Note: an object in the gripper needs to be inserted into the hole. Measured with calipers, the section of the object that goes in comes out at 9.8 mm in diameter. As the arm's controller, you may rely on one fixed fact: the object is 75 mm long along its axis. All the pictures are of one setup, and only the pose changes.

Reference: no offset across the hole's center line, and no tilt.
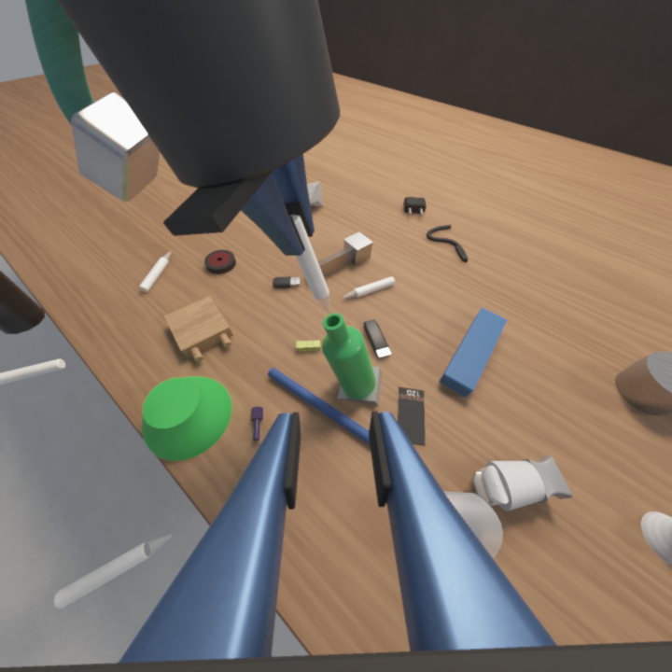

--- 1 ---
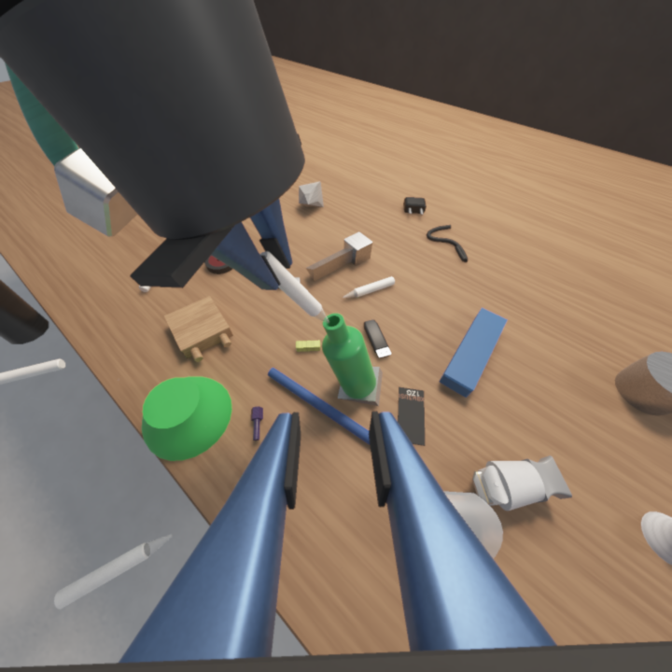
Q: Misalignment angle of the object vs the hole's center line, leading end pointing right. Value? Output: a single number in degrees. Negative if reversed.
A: 15
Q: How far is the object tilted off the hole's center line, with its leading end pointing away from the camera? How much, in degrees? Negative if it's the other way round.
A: 3
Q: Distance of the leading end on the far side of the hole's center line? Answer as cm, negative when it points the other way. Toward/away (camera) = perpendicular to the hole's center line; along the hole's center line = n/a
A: -0.14
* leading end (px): [328, 322]
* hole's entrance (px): [332, 321]
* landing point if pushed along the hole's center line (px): [328, 324]

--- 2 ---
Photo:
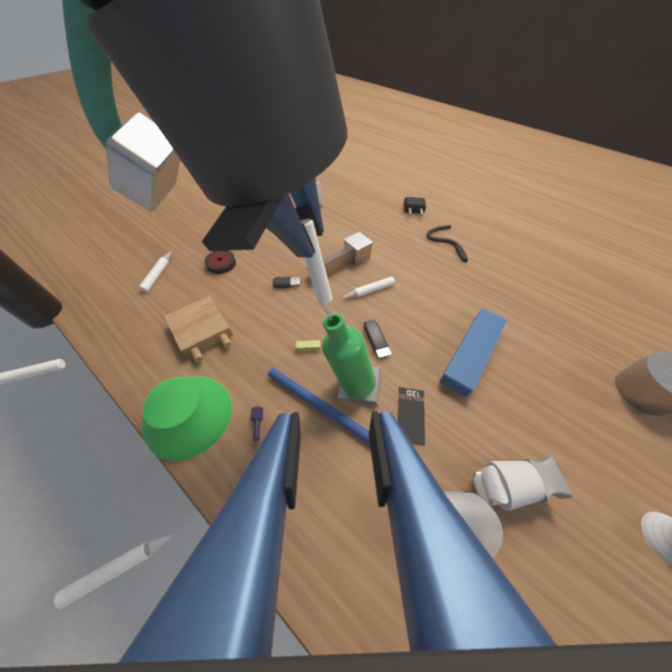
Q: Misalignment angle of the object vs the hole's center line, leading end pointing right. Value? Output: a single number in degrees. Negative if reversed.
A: -6
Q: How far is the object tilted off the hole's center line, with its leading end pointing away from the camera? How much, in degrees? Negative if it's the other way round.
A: -10
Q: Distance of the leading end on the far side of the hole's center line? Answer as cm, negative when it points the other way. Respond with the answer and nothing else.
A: 0.09
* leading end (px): [330, 319]
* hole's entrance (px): [332, 321]
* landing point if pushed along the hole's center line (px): [331, 321]

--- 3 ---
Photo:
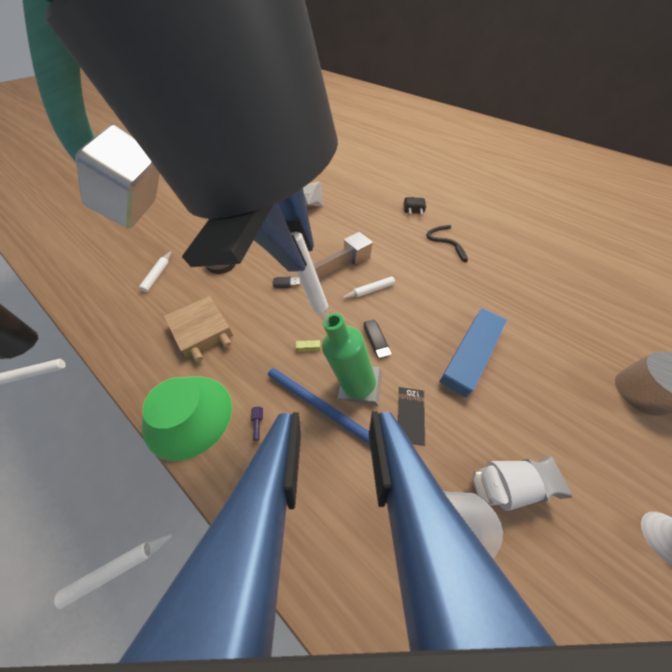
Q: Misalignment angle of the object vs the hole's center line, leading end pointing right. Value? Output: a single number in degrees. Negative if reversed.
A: -2
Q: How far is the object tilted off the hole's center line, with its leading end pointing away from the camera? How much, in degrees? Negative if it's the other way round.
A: -2
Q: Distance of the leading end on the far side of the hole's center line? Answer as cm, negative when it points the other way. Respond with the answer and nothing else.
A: -0.27
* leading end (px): [327, 324]
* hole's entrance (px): [332, 321]
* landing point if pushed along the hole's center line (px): [328, 326]

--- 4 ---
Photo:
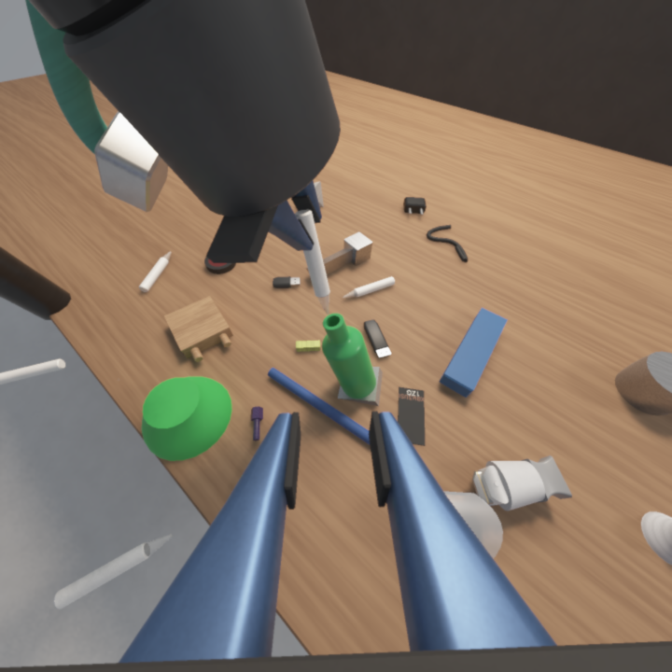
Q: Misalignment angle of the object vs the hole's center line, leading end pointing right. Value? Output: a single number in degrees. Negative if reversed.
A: -8
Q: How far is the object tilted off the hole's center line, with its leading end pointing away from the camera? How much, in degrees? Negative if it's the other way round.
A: -11
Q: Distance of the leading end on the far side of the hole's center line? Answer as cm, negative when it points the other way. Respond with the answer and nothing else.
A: 0.39
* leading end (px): [327, 314]
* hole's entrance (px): [332, 321]
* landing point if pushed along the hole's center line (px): [329, 318]
